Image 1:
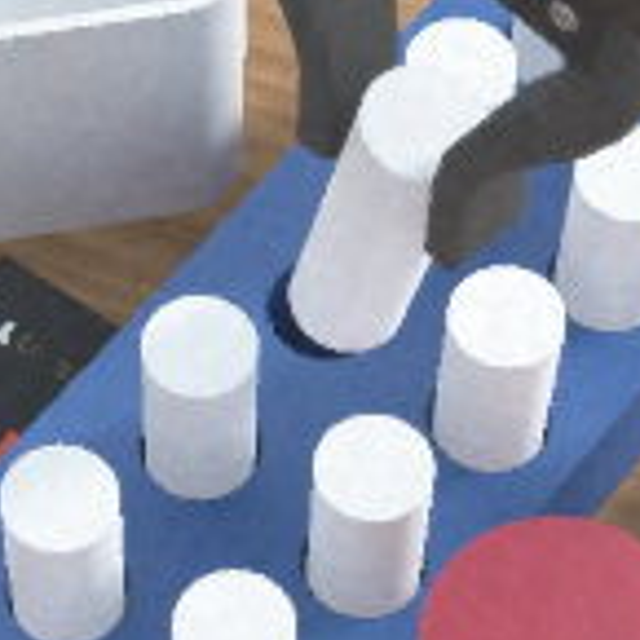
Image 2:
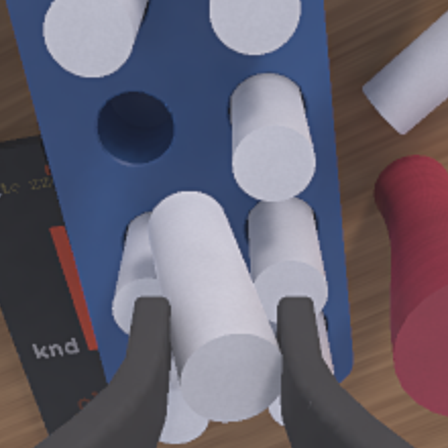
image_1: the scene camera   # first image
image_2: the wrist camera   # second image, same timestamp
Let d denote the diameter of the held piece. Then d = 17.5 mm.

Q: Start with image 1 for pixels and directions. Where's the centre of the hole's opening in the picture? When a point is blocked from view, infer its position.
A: [326, 306]
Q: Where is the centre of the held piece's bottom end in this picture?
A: [345, 301]
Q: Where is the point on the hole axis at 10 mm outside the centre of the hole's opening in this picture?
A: [328, 274]
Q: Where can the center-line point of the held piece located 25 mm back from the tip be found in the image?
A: [377, 228]
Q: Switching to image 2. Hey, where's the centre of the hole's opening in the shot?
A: [135, 129]
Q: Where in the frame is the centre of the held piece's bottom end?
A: [186, 225]
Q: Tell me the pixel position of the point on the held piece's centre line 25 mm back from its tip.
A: [203, 281]
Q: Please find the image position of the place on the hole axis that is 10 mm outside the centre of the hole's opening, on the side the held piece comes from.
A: [131, 145]
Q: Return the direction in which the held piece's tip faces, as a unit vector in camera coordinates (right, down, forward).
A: [-0.17, -0.45, 0.87]
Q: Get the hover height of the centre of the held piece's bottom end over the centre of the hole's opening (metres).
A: 0.0304
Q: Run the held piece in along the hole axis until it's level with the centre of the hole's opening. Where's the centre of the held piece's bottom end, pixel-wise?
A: [191, 168]
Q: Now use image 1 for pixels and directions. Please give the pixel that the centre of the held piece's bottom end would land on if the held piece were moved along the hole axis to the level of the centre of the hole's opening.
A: [337, 399]
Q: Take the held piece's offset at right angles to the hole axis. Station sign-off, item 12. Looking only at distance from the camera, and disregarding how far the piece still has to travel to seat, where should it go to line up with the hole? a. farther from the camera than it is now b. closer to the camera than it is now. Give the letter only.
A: a
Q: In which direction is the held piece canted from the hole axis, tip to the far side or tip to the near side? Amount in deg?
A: 5° to the far side
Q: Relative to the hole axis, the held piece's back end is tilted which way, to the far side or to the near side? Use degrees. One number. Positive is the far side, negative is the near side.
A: -5
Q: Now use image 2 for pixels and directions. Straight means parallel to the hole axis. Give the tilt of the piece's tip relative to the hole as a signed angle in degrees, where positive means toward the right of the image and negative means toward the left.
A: -9°
